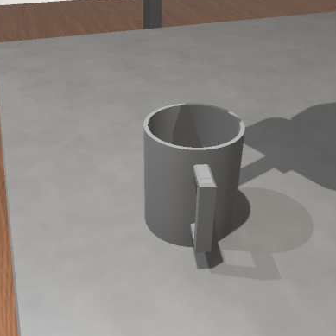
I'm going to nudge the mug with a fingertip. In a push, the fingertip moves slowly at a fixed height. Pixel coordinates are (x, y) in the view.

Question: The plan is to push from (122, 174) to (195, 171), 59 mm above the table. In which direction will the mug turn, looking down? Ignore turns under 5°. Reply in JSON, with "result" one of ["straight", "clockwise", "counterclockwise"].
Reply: {"result": "counterclockwise"}
